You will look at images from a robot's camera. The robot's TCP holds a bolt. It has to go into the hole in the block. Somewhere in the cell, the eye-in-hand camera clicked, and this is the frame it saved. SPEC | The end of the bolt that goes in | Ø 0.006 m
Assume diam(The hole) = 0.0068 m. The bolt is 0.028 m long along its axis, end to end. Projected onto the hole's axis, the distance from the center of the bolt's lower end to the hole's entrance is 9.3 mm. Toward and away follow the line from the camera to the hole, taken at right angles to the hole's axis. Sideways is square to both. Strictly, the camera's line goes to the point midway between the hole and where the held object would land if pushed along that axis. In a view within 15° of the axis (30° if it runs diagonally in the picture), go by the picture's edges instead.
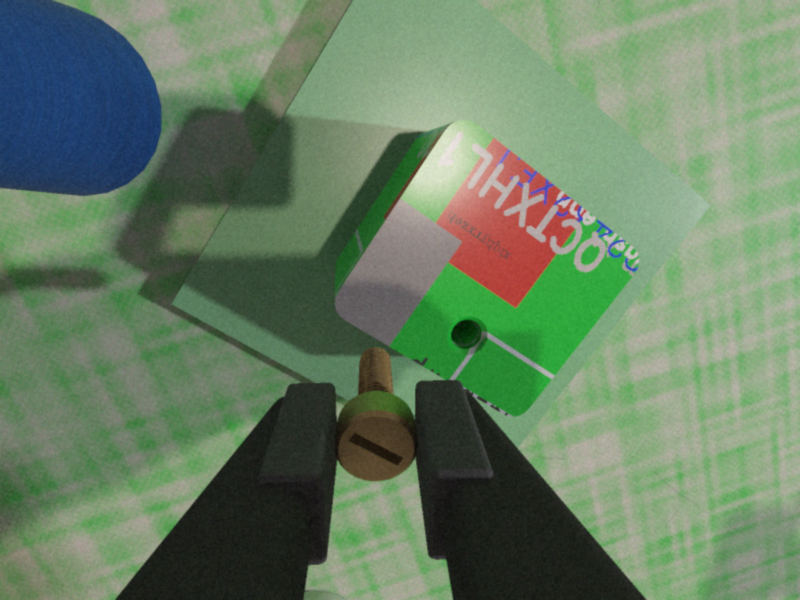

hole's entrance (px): [467, 336]
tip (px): [375, 360]
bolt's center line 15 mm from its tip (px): [375, 401]
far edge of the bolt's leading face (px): [381, 373]
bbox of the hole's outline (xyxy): [452, 321, 483, 350]
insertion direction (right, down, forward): [-0.13, -0.28, 0.95]
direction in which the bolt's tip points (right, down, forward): [-0.06, -0.31, 0.95]
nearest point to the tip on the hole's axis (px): [480, 352]
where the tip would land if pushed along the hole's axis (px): [371, 342]
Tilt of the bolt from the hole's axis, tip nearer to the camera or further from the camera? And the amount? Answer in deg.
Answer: 0.1° nearer
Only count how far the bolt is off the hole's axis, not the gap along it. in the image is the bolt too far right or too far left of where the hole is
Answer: too far left
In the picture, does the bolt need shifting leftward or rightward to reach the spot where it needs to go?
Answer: It needs shifting rightward.
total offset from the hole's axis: 20.5 mm
